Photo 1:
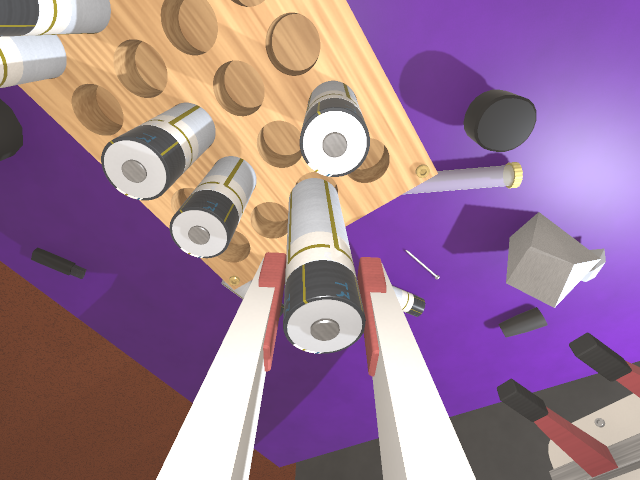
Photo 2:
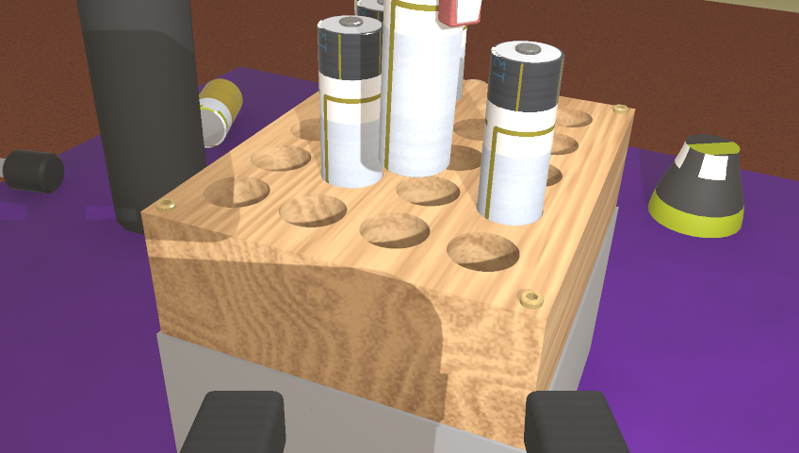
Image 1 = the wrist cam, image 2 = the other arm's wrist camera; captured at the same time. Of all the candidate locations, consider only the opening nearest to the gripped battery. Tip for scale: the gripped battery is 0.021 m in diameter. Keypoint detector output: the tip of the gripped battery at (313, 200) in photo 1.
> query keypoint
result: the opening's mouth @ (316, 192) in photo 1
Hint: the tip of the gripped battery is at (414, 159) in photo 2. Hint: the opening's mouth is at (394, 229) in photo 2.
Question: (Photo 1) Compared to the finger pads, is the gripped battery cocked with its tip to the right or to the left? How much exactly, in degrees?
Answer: 4.3° left
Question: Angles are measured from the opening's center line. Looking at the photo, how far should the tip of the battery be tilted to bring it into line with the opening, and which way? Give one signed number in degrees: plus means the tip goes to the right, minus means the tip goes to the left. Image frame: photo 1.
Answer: 4.3°
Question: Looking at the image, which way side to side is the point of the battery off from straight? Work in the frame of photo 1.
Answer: Left
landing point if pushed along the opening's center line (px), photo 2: (411, 224)
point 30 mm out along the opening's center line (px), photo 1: (314, 222)
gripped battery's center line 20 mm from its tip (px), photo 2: (418, 96)
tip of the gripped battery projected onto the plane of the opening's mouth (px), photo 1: (315, 180)
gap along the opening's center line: 22.0 mm
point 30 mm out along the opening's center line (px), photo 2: (397, 139)
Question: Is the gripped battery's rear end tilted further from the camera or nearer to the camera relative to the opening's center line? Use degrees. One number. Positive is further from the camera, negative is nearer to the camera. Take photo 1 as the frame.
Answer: 1.0
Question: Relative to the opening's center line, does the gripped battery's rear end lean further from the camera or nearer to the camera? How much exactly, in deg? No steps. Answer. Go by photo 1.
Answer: 1.0° further
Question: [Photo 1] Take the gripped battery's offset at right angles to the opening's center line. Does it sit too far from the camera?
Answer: No.
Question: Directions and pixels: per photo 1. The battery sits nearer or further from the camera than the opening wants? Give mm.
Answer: Nearer, 6.2 mm.
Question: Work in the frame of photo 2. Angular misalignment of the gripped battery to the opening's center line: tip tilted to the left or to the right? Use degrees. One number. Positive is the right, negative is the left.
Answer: -1.3
